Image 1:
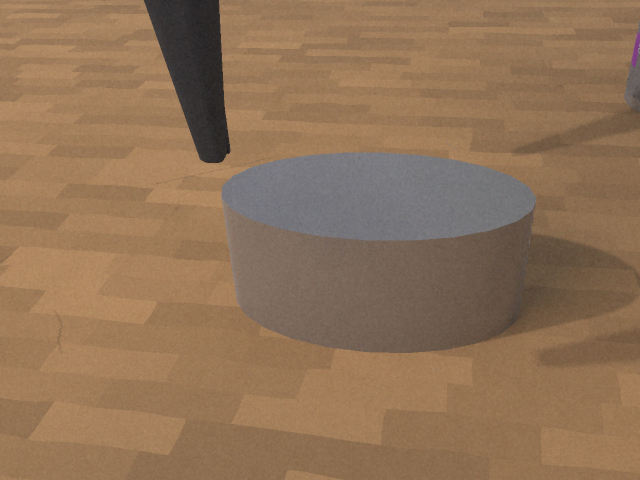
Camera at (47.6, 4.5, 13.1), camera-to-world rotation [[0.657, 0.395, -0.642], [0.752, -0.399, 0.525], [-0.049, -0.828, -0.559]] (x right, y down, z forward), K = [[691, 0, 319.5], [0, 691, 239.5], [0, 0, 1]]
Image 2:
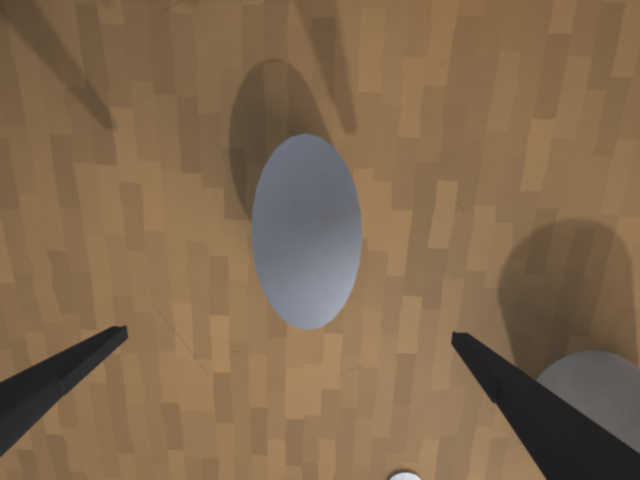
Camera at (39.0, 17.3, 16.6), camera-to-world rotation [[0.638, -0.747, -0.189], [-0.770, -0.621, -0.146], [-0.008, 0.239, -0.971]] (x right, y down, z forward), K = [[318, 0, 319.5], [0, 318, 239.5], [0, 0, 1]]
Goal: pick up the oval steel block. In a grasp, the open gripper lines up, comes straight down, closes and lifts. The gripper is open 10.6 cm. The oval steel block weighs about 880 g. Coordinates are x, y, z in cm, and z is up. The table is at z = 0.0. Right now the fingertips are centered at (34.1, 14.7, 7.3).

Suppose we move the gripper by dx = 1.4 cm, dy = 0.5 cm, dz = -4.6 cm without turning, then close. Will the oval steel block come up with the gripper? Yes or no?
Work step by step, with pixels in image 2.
Open fingertips: (193, 251) and (425, 255)
Their height above the table: 2.7 cm
Way in: clear.
The fingers overlap it by 1.0 cm from their tips.
Width at the pads: 4.5 cm
Once gripped, the pads press on it about 5° from head-on.
Weight: about 880 g
Center of mass: (308, 230), 0.9 cm horizontally from the middle of where it's gripped
The pads can hold that.
Answer: Yes
